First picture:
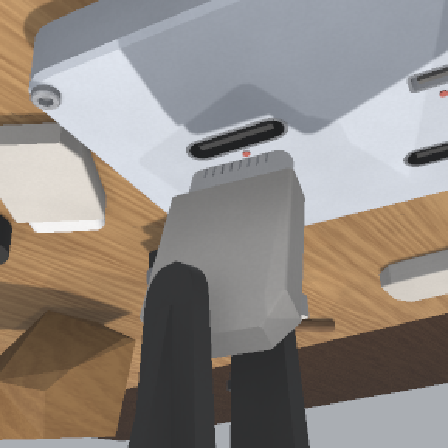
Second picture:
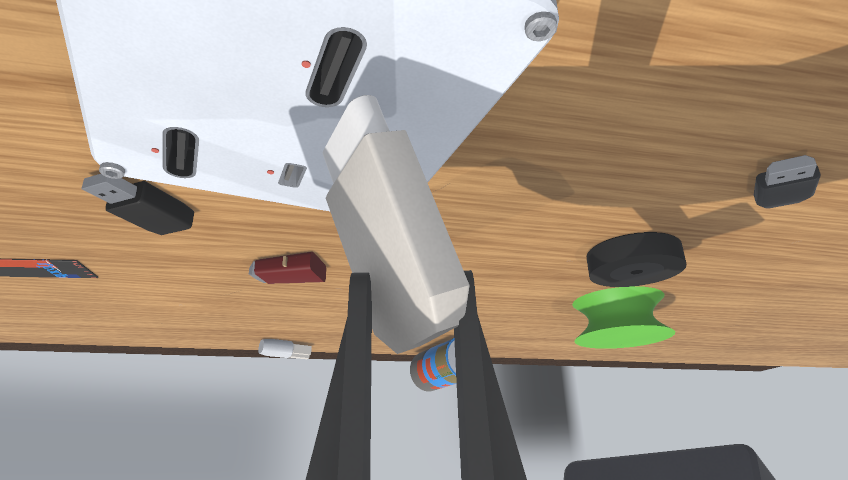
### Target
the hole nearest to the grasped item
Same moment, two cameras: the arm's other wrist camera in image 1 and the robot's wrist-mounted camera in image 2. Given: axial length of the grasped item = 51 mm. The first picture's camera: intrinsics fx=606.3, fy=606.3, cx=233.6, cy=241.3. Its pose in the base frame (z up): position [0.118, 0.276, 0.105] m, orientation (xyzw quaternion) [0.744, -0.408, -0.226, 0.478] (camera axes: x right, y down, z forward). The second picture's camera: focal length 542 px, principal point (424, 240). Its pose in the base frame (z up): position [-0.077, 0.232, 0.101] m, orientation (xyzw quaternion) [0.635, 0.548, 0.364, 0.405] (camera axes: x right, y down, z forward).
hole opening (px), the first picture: (236, 140)
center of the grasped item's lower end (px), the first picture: (241, 171)
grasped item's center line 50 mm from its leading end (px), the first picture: (215, 342)
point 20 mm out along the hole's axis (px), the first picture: (240, 209)
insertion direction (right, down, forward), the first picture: [-0.05, -0.90, 0.44]
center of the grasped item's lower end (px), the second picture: (347, 127)
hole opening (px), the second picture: (334, 70)
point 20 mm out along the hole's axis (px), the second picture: (329, 144)
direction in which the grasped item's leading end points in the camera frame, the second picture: [-0.36, -0.90, 0.24]
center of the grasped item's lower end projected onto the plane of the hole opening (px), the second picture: (349, 83)
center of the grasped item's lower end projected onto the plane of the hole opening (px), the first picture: (238, 127)
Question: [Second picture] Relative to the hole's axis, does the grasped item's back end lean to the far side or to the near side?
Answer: far side
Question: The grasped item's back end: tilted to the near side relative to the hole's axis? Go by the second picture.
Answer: no
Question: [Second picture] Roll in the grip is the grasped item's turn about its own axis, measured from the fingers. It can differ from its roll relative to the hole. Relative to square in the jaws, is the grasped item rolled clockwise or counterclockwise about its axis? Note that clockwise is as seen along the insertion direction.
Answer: clockwise
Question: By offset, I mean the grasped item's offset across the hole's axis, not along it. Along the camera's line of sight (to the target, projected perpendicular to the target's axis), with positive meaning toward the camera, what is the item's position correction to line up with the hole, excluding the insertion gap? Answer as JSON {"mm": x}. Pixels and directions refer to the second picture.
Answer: {"mm": 3.7}
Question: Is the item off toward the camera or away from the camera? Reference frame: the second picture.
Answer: away from the camera
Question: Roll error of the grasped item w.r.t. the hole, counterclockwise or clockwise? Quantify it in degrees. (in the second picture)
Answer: clockwise, 3°
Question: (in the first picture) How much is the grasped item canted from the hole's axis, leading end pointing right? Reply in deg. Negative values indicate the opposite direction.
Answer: +8
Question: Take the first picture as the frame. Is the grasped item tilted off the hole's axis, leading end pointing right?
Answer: yes
